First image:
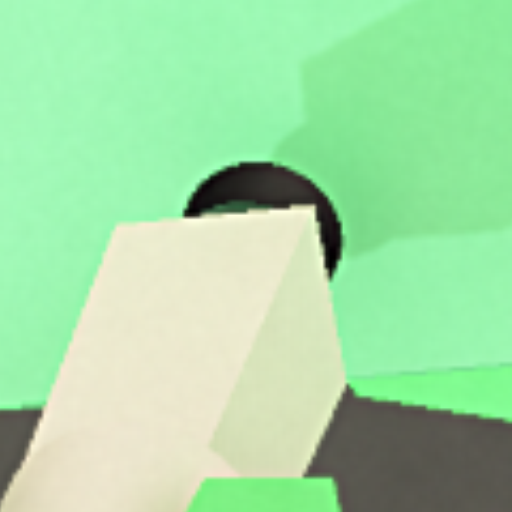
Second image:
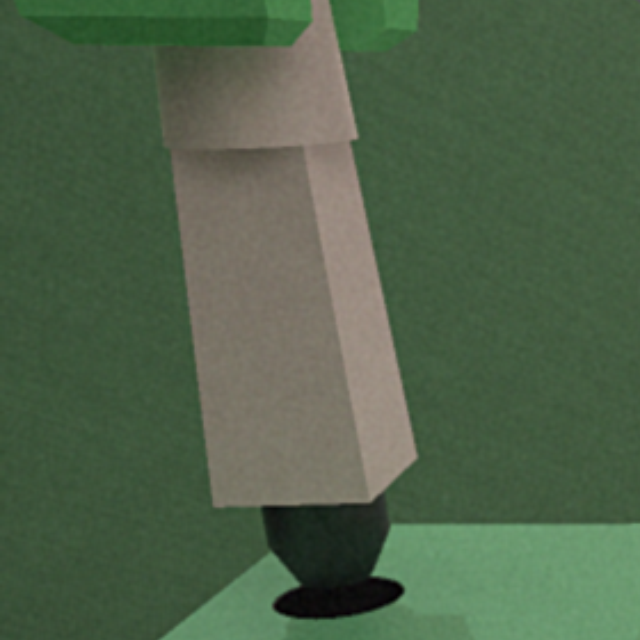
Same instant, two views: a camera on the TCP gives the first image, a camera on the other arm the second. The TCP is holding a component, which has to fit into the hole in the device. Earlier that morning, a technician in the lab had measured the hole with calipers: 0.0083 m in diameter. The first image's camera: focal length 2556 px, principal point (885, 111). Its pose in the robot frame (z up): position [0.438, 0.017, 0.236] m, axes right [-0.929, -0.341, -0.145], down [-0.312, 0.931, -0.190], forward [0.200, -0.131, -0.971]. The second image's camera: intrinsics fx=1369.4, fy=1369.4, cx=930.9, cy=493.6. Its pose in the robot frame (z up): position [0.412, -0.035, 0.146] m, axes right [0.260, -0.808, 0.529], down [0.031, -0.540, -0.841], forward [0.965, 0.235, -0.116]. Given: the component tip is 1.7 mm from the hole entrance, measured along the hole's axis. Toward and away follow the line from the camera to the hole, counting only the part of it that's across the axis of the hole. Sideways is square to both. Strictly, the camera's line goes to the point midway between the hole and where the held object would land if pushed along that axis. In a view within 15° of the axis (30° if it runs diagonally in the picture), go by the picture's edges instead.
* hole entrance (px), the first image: (262, 236)
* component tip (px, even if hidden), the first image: (257, 248)
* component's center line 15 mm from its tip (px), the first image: (200, 380)
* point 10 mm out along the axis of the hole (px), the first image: (218, 315)
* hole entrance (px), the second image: (339, 596)
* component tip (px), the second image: (336, 575)
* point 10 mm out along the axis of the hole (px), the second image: (322, 458)
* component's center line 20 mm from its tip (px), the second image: (287, 287)
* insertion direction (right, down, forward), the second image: [-0.01, 0.96, 0.29]
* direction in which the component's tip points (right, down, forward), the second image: [0.02, 0.95, 0.32]
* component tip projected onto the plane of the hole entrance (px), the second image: (339, 597)
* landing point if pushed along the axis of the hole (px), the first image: (264, 235)
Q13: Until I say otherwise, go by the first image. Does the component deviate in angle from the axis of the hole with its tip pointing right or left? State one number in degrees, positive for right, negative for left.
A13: -3
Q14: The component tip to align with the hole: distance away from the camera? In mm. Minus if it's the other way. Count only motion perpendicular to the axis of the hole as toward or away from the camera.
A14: 0
